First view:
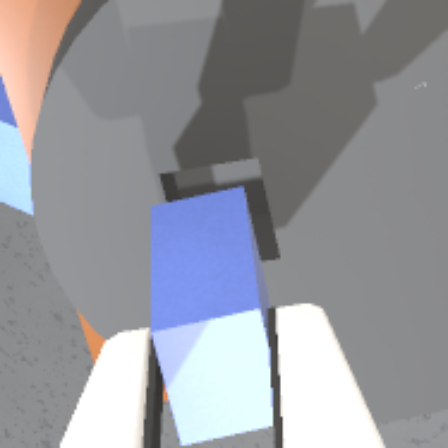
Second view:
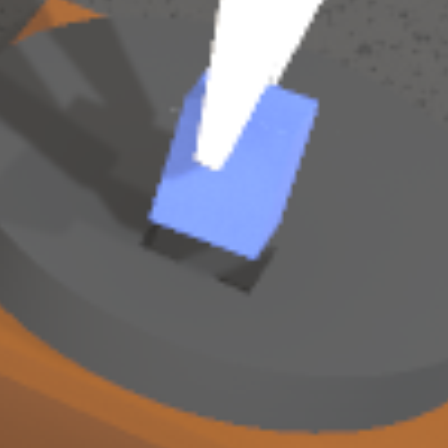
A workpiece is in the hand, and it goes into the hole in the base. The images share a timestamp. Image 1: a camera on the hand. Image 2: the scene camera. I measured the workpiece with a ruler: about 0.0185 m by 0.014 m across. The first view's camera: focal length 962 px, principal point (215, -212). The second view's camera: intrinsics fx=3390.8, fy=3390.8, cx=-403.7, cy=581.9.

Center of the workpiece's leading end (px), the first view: (209, 247)
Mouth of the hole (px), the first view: (220, 217)
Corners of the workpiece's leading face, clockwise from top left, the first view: (151, 205), (243, 185), (266, 287), (177, 306)
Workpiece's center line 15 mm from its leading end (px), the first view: (216, 326)
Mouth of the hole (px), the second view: (208, 246)
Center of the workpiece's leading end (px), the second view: (214, 221)
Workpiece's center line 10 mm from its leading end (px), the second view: (230, 170)
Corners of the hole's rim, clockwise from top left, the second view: (168, 200), (277, 248), (249, 294), (138, 244)
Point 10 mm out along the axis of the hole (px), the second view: (226, 199)
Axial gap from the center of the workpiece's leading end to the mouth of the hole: 6.1 mm
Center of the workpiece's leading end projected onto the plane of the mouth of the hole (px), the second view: (203, 250)
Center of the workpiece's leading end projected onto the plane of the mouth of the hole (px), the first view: (210, 217)

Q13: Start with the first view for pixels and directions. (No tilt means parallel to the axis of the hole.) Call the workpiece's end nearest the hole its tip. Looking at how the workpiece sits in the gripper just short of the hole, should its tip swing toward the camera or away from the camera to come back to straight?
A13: Its tip should swing 4° toward the camera.

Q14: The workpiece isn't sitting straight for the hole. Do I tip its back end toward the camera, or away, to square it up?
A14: Away

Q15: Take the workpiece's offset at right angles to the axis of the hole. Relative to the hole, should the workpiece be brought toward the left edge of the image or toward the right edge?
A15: It should be brought toward the right edge.

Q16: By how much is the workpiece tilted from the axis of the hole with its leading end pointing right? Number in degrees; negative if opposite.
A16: -3

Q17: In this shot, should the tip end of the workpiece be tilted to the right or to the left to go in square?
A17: It should be tilted to the right.
